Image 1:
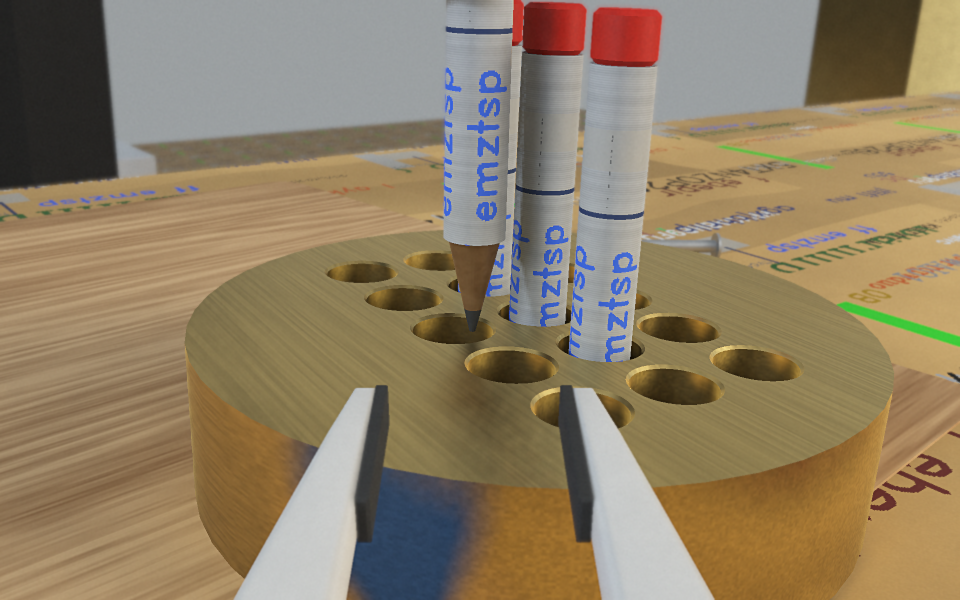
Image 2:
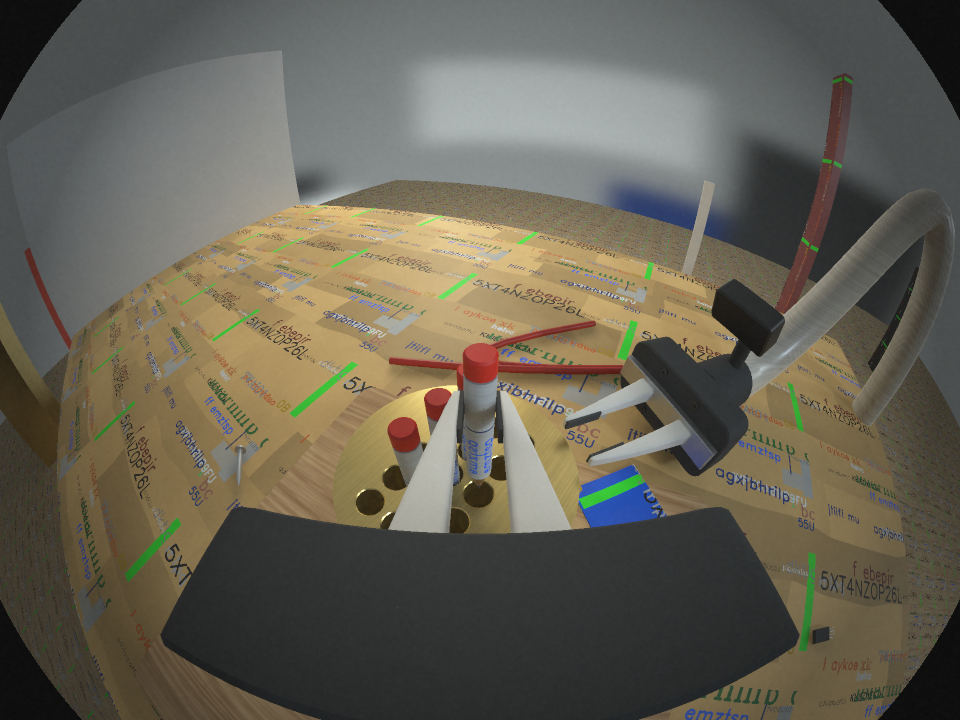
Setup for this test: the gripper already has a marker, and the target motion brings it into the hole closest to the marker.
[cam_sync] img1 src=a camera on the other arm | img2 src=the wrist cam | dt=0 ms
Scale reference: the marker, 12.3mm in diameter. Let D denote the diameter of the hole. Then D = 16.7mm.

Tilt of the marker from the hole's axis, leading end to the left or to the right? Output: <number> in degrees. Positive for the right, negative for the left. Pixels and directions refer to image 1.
1
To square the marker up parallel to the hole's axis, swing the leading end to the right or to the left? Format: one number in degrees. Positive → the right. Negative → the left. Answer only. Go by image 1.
-1
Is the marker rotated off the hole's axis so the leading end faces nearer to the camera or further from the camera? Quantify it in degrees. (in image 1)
0°
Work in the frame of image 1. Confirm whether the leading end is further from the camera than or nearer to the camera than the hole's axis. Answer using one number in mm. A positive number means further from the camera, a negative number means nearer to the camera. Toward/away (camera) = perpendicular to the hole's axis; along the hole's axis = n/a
-1.6
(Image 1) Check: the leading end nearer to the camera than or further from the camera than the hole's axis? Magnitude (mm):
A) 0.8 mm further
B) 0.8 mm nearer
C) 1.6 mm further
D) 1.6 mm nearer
D
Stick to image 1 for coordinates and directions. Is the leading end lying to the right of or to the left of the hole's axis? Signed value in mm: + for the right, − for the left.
4.0
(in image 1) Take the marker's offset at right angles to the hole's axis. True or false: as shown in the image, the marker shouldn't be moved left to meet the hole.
False
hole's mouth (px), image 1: (453, 327)
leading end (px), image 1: (472, 330)
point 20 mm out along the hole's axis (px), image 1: (455, 234)
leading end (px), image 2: (478, 486)
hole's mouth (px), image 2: (478, 493)
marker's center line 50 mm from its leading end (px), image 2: (479, 434)
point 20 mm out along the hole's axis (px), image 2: (478, 476)
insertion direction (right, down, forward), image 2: [0.00, 0.76, 0.65]
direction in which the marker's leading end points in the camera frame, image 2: [-0.01, 0.76, 0.65]
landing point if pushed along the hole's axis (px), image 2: (478, 487)
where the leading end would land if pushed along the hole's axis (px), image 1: (472, 331)
